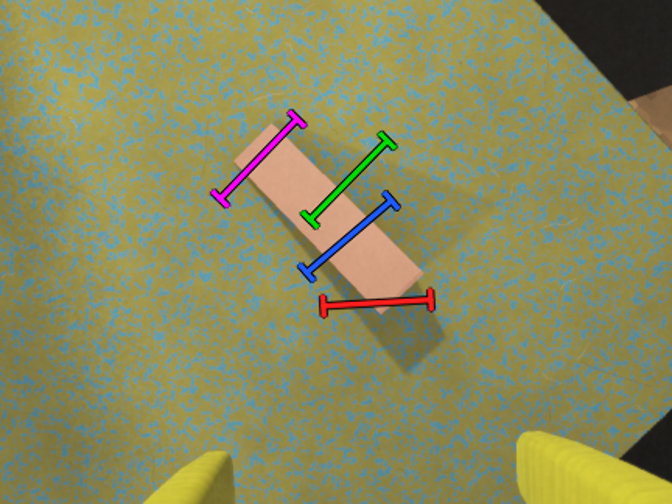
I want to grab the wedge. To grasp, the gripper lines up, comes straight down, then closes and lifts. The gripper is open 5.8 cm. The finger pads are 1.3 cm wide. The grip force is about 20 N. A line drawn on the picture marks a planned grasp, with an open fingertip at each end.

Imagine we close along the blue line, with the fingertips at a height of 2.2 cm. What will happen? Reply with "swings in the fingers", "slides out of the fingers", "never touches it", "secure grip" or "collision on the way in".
secure grip
